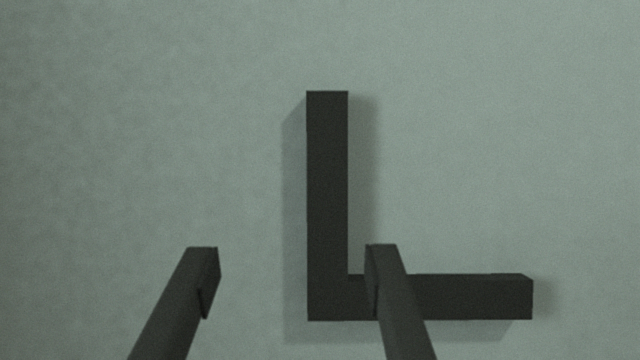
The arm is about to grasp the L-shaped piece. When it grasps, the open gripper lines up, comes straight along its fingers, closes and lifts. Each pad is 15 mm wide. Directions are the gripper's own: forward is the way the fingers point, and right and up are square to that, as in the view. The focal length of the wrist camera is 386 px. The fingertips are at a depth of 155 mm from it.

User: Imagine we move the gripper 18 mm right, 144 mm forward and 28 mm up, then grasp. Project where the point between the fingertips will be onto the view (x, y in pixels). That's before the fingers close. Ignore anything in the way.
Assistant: [326, 108]

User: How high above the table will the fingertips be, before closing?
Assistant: 9 mm

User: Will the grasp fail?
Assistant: No

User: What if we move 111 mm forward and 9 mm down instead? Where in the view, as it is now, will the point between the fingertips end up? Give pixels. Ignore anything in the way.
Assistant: [301, 173]

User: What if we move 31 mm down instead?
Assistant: [294, 319]

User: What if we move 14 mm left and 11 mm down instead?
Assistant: [259, 283]

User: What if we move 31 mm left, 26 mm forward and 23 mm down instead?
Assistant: [233, 269]

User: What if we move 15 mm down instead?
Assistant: [293, 289]

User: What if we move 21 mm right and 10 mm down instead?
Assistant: [343, 278]

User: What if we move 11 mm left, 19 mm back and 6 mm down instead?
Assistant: [258, 305]
